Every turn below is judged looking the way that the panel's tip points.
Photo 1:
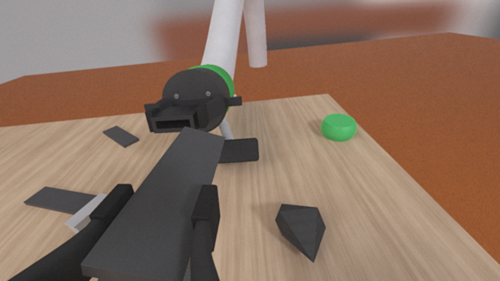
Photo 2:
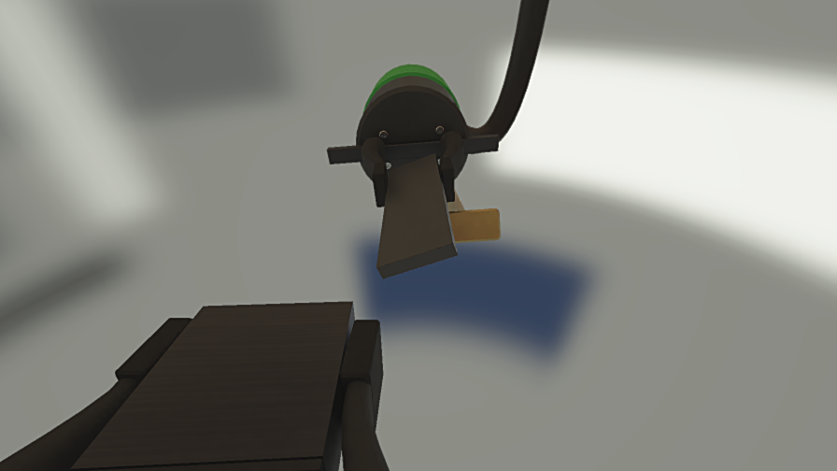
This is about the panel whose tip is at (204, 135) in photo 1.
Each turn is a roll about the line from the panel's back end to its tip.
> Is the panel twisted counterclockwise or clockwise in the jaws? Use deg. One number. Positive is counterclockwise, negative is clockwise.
-17

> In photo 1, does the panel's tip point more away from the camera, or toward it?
Away
